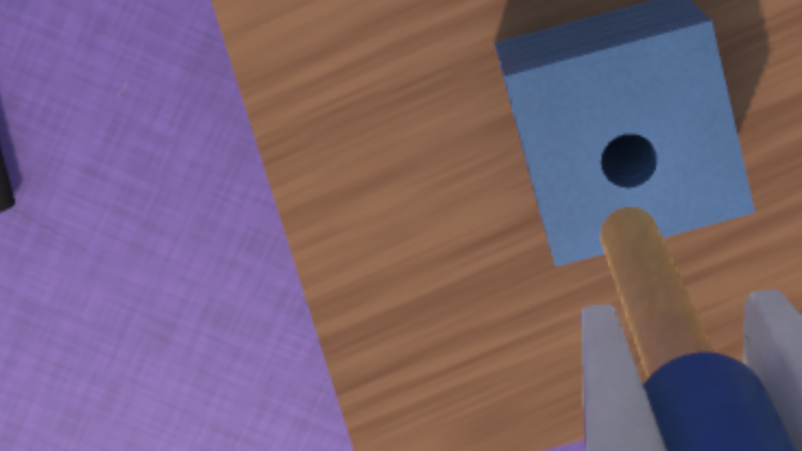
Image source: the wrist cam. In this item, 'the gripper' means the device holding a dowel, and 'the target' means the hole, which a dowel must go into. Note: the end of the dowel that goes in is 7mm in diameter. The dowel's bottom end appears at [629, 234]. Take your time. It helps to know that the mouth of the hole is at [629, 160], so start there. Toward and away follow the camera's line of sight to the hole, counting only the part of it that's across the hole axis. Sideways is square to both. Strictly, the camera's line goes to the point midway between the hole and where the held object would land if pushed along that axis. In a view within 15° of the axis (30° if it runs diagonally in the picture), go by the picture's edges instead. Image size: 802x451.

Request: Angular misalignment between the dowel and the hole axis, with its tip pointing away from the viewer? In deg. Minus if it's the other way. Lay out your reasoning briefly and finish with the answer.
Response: If it were straight, the dowel would be seen about 22° from end-on
It's seen about 21° from end-on
Its back end leans 22 - 21 = 1° toward the viewer, so its tip points away from the viewer
Final answer: 1
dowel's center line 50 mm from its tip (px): [705, 427]
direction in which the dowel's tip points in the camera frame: [-0.05, -0.25, 0.97]
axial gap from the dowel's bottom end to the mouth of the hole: 24.2 mm
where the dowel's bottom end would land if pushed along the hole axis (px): [600, 171]
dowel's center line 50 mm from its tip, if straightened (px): [717, 430]
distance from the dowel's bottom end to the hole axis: 4.0 mm
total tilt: 1 deg
